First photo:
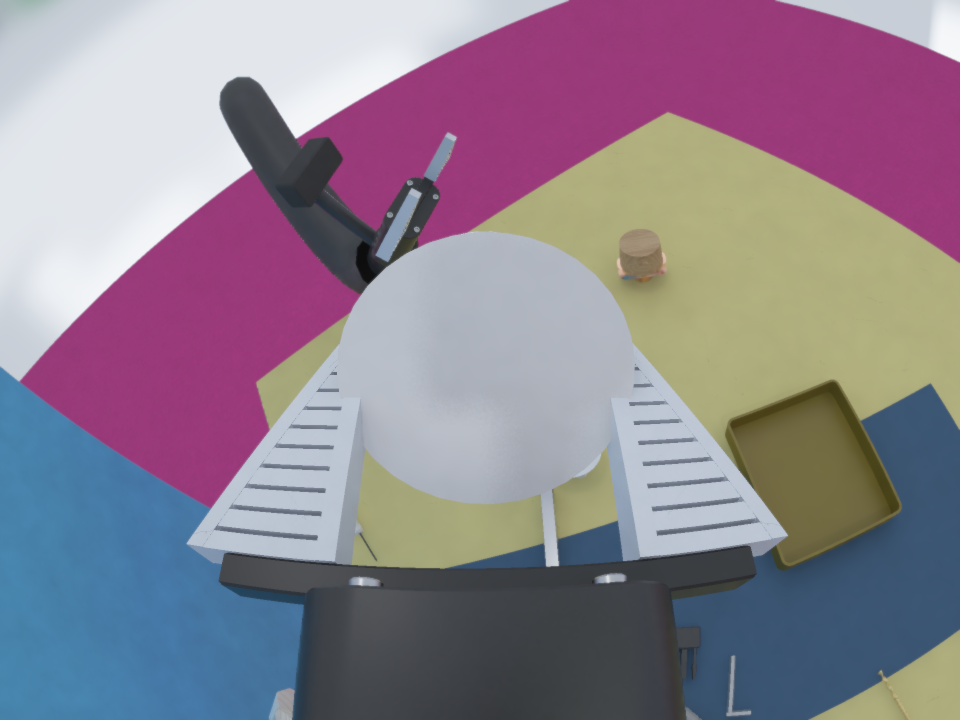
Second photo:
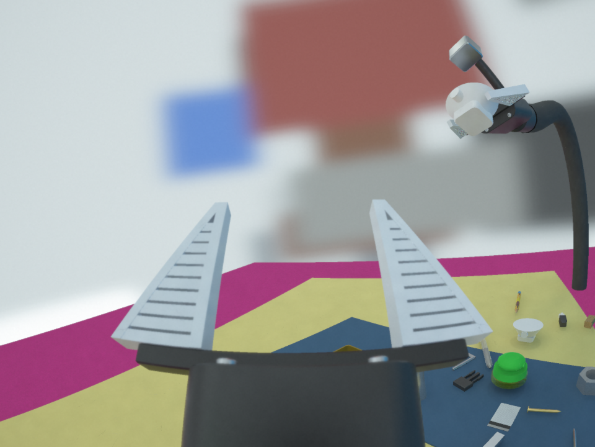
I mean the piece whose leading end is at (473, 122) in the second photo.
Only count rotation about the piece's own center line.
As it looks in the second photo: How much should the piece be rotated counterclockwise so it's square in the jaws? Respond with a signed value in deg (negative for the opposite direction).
2

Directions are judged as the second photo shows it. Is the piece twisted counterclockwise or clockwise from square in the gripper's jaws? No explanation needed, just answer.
Clockwise
